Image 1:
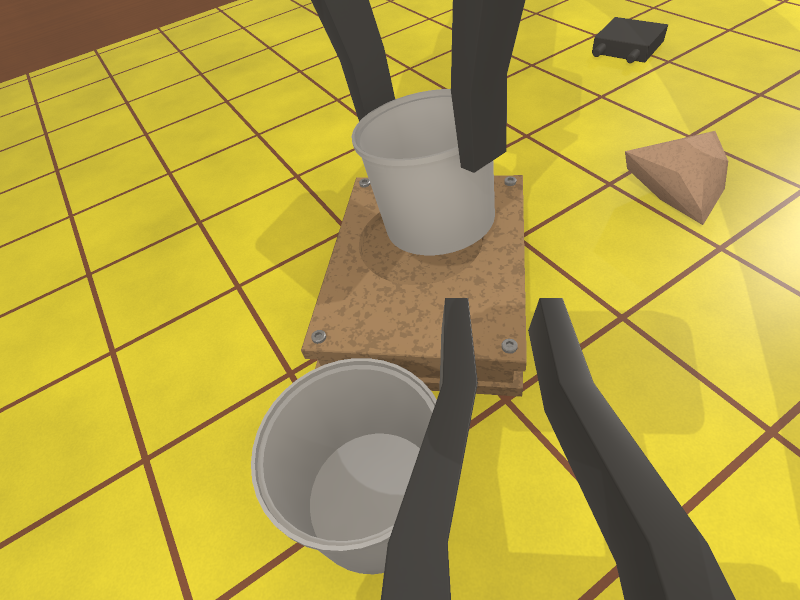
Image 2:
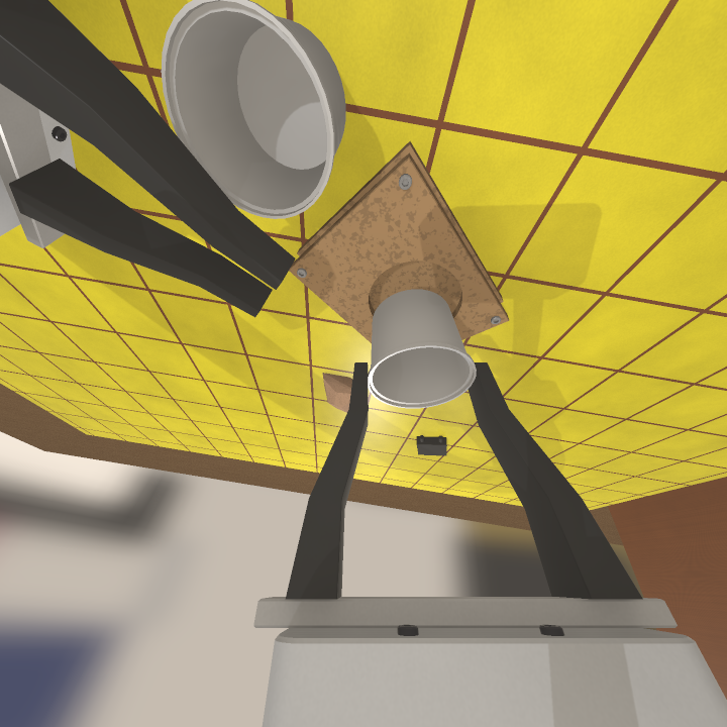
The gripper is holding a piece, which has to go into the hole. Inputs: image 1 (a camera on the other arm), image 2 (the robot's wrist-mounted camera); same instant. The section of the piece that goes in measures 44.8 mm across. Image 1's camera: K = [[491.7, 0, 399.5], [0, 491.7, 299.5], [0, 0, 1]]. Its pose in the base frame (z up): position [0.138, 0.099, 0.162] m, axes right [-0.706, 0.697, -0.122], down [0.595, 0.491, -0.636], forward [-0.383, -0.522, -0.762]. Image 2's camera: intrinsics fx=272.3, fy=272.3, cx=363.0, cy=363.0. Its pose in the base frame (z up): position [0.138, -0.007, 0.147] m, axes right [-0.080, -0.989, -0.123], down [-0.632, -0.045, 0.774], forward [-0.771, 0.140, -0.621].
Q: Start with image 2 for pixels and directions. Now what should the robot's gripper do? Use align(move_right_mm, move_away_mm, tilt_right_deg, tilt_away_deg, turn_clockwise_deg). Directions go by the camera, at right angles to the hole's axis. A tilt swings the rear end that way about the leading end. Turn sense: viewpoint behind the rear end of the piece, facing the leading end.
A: align(1.6, -10.9, -7, -1, 0)
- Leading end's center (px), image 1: [439, 219]
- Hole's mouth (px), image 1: [420, 238]
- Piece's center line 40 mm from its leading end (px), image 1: [423, 129]
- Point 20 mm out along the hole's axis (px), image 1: [415, 199]
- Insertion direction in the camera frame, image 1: [0.12, 0.64, 0.76]
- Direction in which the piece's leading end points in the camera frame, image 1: [0.20, 0.70, 0.69]
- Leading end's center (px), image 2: [410, 321]
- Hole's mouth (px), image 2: [413, 303]
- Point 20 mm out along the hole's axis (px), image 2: [413, 328]
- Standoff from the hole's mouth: 2.9 mm
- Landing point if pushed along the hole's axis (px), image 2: [410, 318]
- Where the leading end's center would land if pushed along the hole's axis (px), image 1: [440, 224]

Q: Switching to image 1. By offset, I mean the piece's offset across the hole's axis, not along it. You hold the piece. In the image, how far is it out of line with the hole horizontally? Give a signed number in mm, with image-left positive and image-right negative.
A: -8.8 mm

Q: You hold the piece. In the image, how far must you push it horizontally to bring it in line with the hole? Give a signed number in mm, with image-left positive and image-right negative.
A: +8.8 mm
